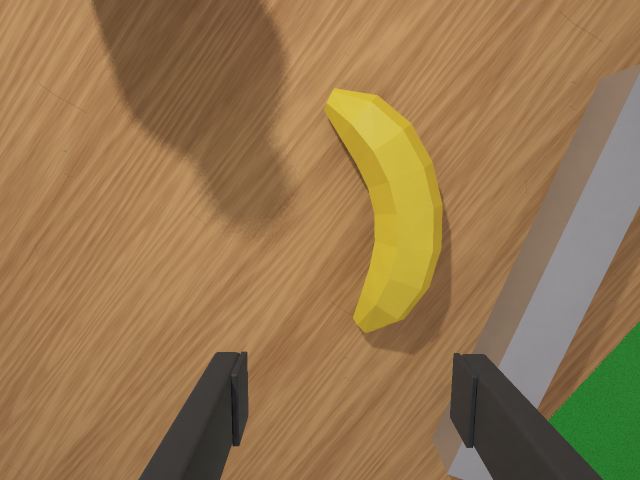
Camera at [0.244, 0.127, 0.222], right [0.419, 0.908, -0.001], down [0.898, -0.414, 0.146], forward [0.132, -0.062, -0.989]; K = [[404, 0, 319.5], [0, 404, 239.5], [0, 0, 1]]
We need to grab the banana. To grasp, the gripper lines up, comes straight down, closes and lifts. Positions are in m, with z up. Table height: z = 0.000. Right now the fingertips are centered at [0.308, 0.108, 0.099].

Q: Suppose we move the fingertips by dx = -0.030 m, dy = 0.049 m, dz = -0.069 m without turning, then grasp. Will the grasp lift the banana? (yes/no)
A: no
